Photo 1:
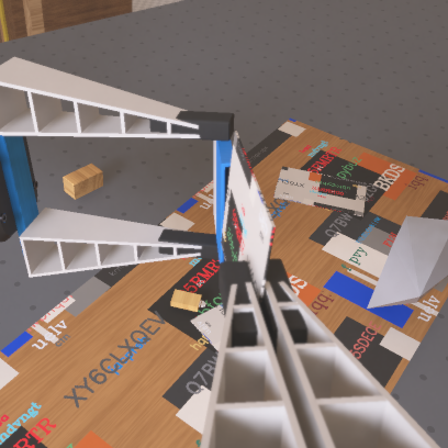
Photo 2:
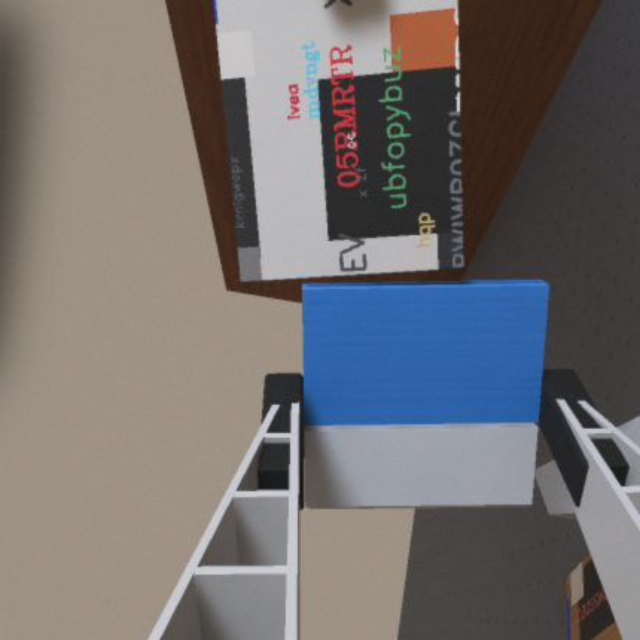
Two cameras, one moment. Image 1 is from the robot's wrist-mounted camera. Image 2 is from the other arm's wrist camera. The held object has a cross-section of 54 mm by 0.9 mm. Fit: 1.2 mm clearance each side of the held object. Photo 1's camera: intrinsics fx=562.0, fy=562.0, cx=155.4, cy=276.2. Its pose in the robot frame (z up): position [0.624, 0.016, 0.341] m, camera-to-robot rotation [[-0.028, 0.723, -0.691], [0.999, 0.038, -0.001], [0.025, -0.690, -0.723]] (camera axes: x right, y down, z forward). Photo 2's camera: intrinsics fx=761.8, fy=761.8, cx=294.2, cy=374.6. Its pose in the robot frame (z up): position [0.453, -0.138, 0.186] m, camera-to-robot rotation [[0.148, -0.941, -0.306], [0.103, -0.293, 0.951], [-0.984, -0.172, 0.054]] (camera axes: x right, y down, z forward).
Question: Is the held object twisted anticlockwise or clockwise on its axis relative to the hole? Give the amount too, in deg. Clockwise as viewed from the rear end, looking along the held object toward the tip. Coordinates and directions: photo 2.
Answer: 6° clockwise
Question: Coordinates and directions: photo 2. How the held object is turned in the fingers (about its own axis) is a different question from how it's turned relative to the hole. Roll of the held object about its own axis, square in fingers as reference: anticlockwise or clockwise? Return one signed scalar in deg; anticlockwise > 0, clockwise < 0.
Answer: -6
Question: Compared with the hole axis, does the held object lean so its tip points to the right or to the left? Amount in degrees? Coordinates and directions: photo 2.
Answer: 4° right
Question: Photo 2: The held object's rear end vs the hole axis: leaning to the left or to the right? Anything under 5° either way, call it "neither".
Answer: neither
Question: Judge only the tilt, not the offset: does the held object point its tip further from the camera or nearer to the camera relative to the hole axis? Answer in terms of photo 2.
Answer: Nearer
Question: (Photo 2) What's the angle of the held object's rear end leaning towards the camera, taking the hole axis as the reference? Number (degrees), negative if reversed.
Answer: -2
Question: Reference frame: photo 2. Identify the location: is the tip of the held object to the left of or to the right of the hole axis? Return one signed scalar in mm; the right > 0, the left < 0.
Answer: -18
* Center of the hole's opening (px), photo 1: (227, 221)
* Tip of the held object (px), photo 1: (228, 190)
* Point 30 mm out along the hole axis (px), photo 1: (233, 258)
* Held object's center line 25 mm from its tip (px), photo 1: (235, 215)
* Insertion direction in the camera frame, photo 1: [0.02, -0.60, 0.80]
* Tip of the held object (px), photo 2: (350, 275)
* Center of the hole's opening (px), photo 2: (423, 283)
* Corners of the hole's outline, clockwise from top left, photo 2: (307, 284), (537, 280), (541, 282), (307, 286)
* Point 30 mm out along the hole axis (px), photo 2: (427, 155)
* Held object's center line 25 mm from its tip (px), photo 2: (343, 168)
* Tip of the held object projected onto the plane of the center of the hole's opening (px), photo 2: (350, 284)
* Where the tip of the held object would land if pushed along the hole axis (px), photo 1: (227, 187)
